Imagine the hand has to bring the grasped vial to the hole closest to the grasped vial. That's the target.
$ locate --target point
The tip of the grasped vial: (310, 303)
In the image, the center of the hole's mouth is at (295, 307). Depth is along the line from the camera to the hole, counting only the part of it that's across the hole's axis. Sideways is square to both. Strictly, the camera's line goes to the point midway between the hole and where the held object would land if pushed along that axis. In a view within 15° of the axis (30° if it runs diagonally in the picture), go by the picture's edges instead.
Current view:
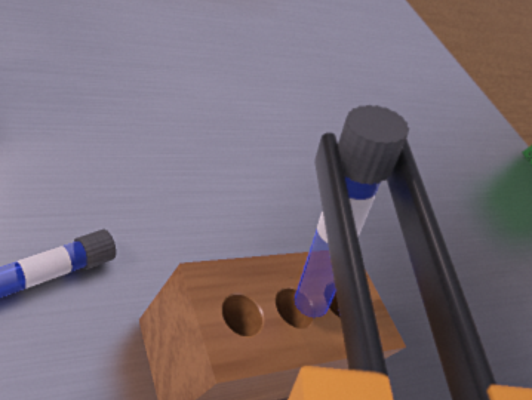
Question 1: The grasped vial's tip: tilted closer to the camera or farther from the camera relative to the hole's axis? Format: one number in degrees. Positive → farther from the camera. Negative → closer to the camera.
11
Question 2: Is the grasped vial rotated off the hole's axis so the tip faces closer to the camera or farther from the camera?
farther
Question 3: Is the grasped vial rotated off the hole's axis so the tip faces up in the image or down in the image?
down
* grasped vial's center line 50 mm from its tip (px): (348, 202)
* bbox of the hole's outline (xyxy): [276, 287, 314, 327]
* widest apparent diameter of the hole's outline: 45 px
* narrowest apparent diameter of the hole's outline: 32 px
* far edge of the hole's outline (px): (307, 297)
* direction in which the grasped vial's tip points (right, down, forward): [0.02, 0.72, 0.69]
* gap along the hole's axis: 8 mm
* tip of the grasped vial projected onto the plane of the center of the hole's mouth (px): (298, 313)
